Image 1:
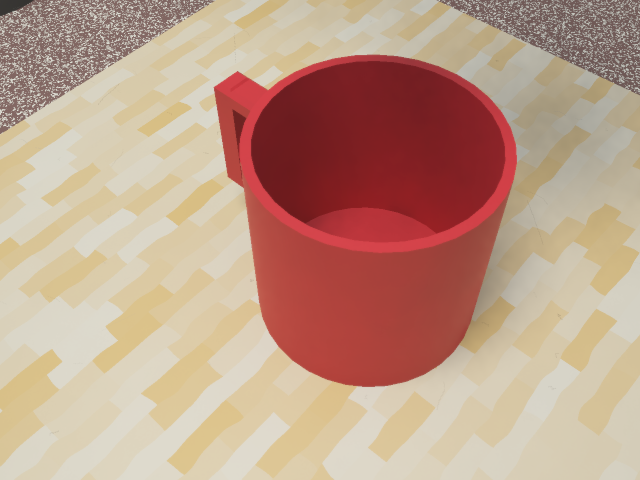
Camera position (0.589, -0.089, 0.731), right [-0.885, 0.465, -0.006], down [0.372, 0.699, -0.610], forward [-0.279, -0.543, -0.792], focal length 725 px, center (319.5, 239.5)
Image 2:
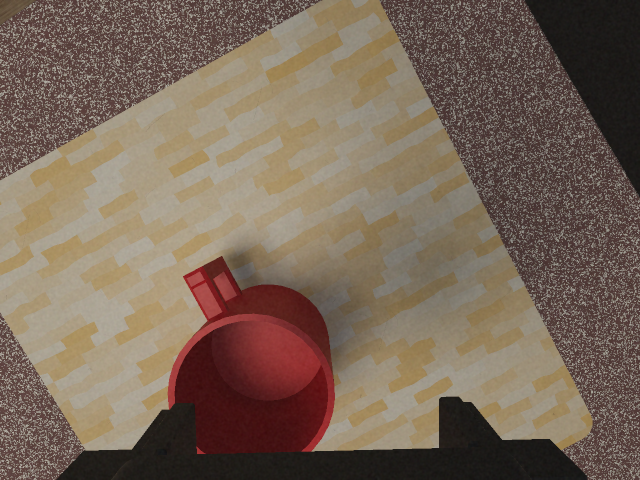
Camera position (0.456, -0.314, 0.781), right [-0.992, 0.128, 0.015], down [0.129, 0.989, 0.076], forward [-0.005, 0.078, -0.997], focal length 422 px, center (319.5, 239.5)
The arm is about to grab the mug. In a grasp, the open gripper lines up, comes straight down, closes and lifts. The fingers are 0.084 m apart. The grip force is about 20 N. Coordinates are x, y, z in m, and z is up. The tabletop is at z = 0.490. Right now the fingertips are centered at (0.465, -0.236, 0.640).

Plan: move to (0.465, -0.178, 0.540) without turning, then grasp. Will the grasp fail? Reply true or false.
true

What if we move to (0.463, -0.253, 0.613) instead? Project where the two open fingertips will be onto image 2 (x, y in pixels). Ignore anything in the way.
(213, 360) and (419, 355)

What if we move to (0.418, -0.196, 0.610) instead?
(340, 474) and (537, 469)

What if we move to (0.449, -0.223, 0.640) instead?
(246, 467) and (485, 461)

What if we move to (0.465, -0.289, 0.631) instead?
(180, 283) and (415, 278)

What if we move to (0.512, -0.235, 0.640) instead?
(61, 458) and (304, 452)

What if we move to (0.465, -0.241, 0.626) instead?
(204, 404) and (426, 399)
